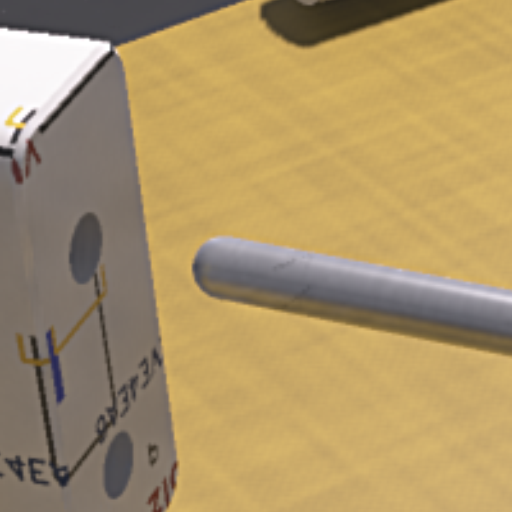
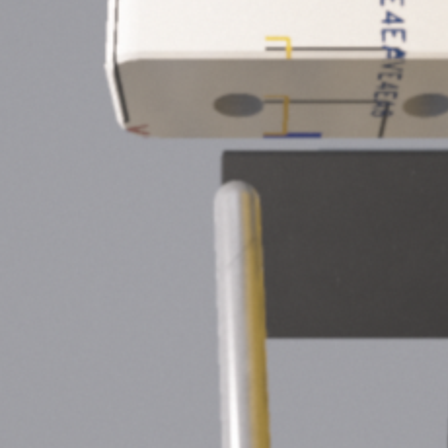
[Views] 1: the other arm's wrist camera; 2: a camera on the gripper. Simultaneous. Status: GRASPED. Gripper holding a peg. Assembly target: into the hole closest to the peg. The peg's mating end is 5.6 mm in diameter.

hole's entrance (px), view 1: (86, 248)
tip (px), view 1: (195, 262)
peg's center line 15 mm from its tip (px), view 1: (352, 292)
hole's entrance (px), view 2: (238, 105)
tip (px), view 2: (235, 183)
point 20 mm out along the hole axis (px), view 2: (237, 251)
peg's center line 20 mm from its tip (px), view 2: (242, 336)
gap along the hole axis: 11 mm
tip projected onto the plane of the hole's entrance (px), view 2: (236, 105)
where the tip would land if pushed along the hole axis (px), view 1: (85, 246)
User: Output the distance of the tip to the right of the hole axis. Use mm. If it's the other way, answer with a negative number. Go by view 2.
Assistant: 0
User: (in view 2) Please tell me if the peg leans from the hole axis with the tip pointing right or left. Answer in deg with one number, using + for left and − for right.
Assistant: 2.6
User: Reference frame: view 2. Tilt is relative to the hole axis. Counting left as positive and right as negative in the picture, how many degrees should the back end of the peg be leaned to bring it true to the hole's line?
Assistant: 2.6°
